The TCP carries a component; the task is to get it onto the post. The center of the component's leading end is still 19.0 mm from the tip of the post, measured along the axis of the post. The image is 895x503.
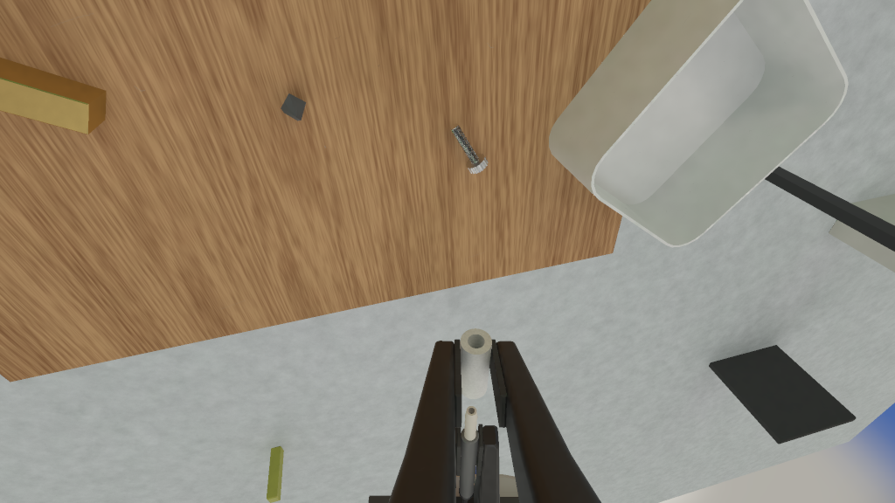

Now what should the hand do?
It's lined up and straight, so push it straight on.
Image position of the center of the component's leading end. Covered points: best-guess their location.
(473, 386)
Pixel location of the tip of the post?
(471, 410)
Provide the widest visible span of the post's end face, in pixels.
10
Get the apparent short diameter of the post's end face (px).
10
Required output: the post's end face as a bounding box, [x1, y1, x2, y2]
[466, 405, 476, 415]
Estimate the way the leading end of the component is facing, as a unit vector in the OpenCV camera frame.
[0.01, 0.75, 0.66]
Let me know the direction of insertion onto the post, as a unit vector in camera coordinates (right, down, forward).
[0.01, 0.75, 0.66]
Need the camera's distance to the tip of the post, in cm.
18.3 cm
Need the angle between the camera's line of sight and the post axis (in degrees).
27
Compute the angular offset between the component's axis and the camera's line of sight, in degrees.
30
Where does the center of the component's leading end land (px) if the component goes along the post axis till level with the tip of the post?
(471, 410)
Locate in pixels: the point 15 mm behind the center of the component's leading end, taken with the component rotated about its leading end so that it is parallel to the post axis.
(474, 364)
